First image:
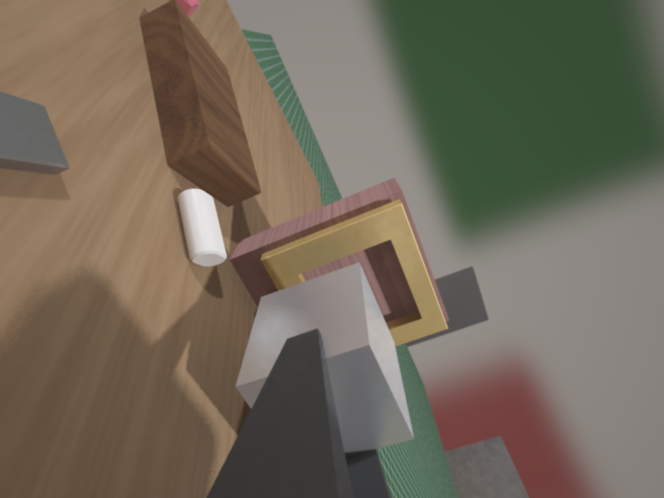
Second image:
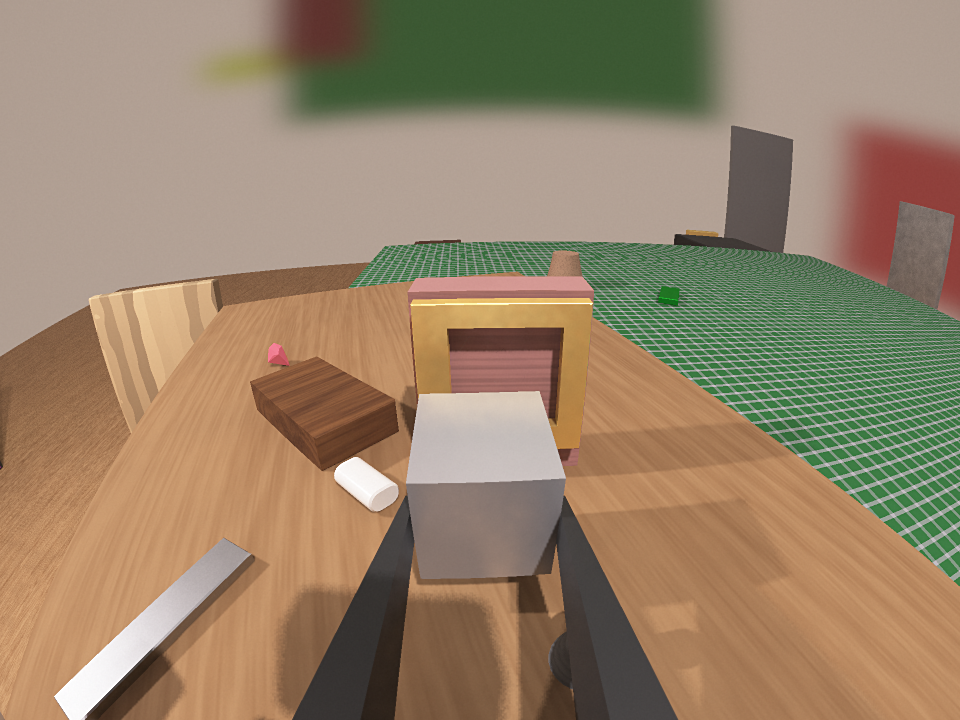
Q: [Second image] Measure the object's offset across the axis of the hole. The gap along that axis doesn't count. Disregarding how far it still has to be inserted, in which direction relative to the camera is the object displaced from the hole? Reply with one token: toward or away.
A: away

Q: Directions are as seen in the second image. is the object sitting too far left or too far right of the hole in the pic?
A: too far left

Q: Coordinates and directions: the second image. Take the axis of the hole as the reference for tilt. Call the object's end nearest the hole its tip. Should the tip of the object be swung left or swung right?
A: It should be swung right.
